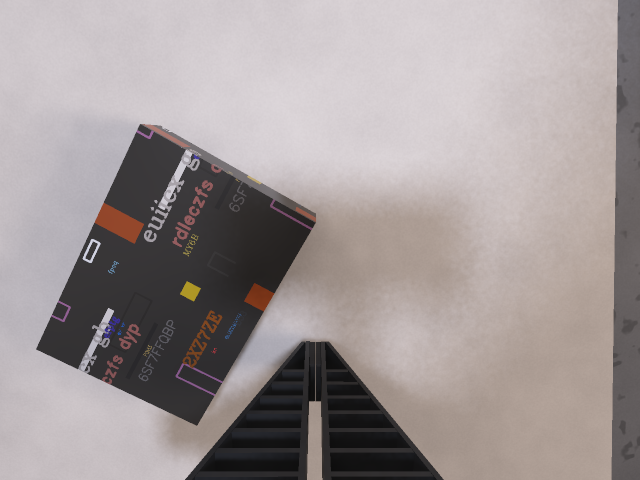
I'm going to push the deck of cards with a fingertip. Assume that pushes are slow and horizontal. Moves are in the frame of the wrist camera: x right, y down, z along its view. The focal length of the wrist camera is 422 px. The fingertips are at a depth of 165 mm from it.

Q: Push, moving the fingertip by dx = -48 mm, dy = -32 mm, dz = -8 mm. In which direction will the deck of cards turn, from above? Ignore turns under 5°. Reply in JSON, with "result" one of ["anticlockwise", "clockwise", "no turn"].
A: {"result": "no turn"}
